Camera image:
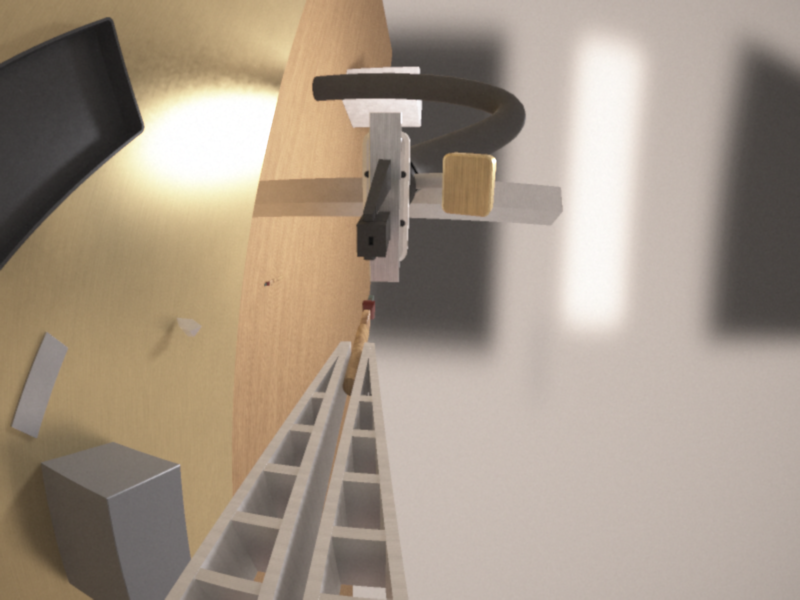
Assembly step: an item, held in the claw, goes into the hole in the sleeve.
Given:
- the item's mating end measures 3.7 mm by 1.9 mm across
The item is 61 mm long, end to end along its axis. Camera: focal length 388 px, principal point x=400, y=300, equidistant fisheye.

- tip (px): x=371, y=298
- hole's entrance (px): x=371, y=241
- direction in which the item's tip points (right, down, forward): [0.03, -0.41, 0.91]
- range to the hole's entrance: 16.2 cm
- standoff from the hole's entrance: 7 mm
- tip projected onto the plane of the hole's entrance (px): x=372, y=291
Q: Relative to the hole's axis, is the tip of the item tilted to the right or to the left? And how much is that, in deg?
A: 0.2° left
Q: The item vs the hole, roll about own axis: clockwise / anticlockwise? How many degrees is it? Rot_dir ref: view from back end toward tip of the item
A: Unclear from this view: probably between 18.0° clockwise and 10.0° anticlockwise. I'd look again from closer, or from another side.
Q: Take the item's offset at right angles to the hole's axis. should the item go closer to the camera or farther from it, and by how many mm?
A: closer to the camera, 22 mm
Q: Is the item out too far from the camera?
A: Yes
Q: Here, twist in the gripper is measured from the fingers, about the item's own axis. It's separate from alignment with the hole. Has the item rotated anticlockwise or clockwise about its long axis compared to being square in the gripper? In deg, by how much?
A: Can't tell exactly from this view: probably between 6.0° clockwise and 22.0° anticlockwise. I'd look again from closer, or from another side.
